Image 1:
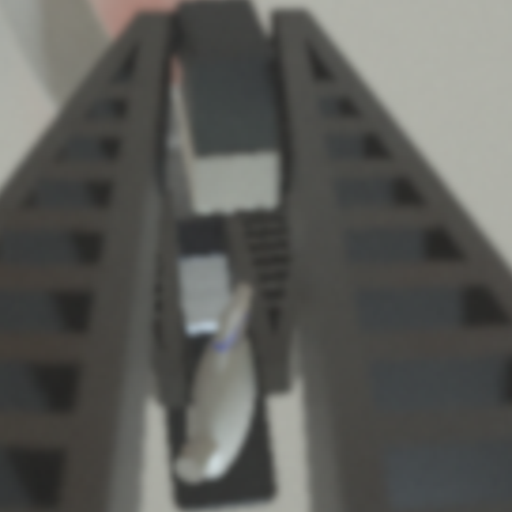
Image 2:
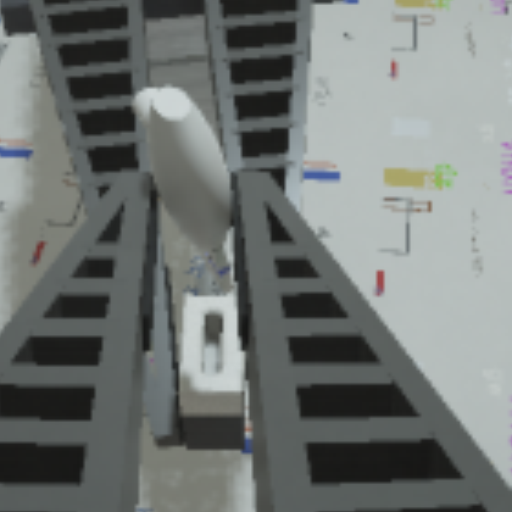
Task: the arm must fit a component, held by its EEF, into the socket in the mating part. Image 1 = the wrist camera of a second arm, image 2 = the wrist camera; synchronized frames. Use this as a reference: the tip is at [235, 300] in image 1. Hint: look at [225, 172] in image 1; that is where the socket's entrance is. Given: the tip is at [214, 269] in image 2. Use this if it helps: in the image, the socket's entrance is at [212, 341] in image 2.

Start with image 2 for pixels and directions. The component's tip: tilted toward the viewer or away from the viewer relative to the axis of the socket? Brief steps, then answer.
Tip at [214, 269]
30 mm back along its center line: [179, 133]
If it were straight, that would be at [205, 141]
The difference has a component of 11.6 px away from the viewer
At about 5.29 px/mm, that's 11.6 / 5.29 = 2.2 mm
Its back end leans asin(2.2 / 30) = 4° that way, so its tip points toward the viewer
=> Toward
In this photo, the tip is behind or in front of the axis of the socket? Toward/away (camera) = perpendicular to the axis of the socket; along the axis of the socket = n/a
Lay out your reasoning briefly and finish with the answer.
Image 2: tip at [214, 269], socket at [212, 341]
Image 1: tip at [235, 300], socket at [225, 172]
Let g be the gap along the axis, d the offset away from image 2's camera, and s the offset to the right in image 2
s ≈ 1.3 mm
In image 2 it looks 11.4 mm out along the axis: 0.53 g + 0.85 d - 0.01 s = 11.4
In image 1 it looks 20.8 mm out along the axis: 0.86 g + 0.52 d - 0.02 s = 20.8
Solving: g = 25.8 mm, d = -2.7 mm
=> In front
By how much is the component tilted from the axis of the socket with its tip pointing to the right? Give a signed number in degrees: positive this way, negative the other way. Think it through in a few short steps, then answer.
Tip at [214, 269]
30 mm back along its center line: [179, 133]
If it were straight, that would be at [205, 141]
The difference has a component of 25.9 px to the left
At about 7.26 px/mm, that's 25.9 / 7.26 = 3.6 mm
Its back end leans asin(3.6 / 30) = 7° that way, so its tip points to the right
=> 7
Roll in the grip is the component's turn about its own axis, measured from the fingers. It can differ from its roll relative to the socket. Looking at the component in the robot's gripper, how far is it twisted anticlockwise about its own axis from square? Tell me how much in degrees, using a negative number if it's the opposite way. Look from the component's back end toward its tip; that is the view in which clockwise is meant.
24
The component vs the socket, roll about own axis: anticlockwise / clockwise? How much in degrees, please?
Anticlockwise, 27°
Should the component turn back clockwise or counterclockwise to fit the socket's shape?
clockwise
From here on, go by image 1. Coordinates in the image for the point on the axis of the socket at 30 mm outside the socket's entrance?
[227, 330]
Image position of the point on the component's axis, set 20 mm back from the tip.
[222, 396]
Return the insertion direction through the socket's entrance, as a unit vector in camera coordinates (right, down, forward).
[-0.02, -0.92, -0.40]
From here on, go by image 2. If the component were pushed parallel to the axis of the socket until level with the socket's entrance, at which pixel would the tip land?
[220, 354]
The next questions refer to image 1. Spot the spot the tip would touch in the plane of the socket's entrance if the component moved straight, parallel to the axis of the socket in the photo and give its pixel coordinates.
[233, 162]
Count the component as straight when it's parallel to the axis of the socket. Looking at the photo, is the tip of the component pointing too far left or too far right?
It's pointing too far right.
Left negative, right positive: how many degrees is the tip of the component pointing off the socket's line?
7°
